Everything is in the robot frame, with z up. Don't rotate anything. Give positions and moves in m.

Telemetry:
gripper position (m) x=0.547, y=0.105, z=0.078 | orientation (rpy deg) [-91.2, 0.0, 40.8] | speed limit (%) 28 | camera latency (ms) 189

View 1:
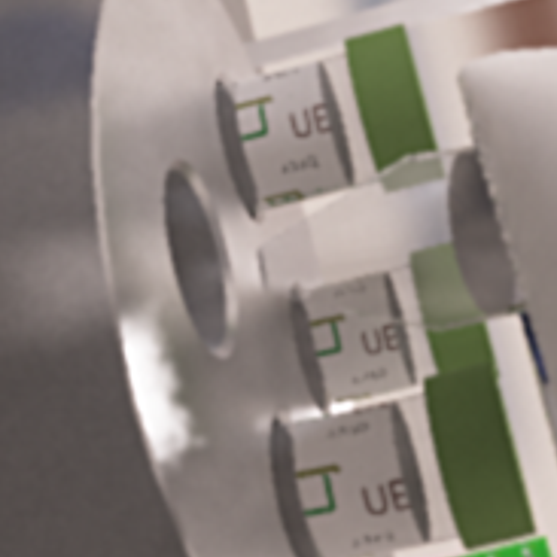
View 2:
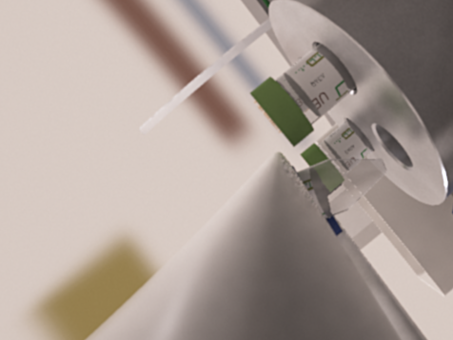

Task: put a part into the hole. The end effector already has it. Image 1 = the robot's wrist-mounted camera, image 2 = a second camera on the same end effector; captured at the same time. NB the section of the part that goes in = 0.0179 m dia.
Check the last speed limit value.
28%

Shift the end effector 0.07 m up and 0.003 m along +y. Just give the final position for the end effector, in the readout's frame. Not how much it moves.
x=0.547, y=0.108, z=0.148
